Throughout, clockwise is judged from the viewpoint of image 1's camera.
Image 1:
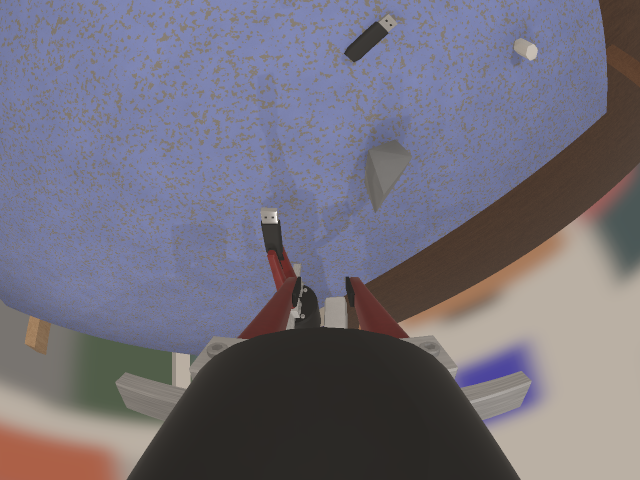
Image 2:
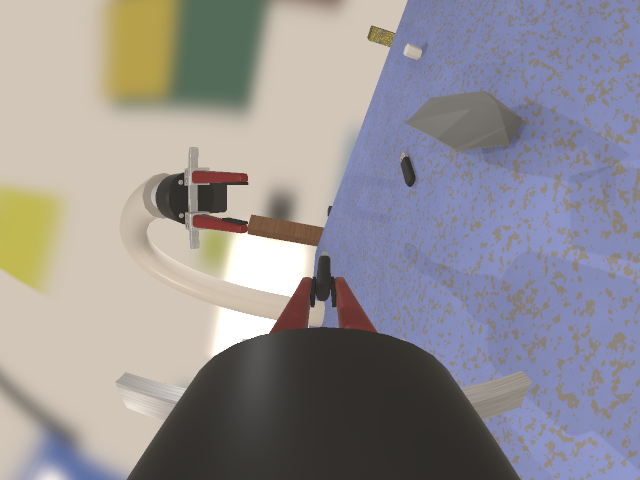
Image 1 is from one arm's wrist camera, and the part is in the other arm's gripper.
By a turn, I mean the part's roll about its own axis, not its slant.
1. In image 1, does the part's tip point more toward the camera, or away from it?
toward
